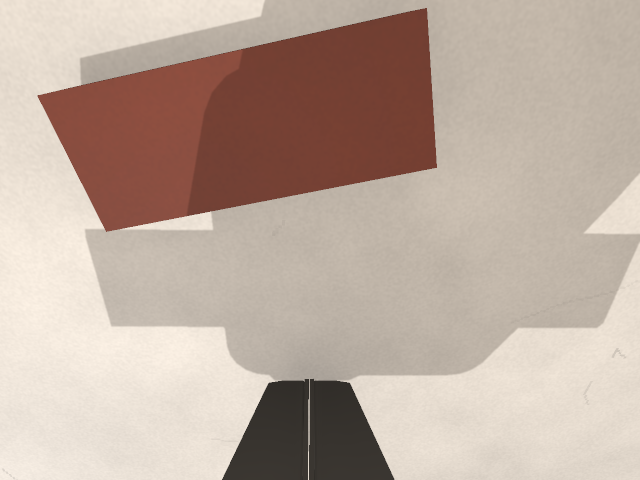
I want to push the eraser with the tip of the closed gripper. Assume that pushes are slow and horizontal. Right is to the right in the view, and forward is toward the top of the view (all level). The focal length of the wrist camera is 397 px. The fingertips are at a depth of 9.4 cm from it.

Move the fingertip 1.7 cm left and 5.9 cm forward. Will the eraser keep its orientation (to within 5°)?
No.

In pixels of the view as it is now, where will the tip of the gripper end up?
(203, 136)

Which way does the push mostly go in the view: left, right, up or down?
up

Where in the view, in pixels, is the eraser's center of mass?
(252, 125)
